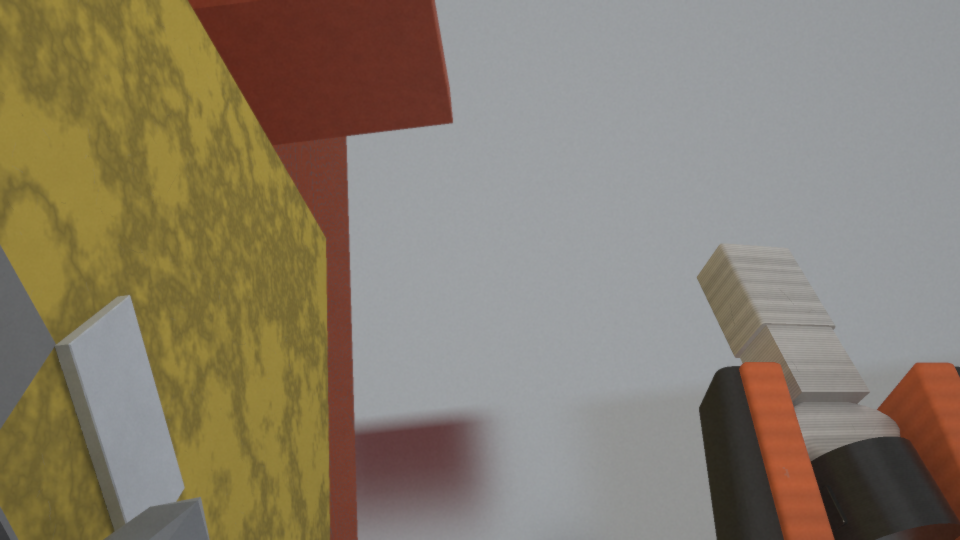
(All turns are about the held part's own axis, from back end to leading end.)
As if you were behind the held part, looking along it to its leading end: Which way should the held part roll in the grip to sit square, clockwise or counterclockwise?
counterclockwise
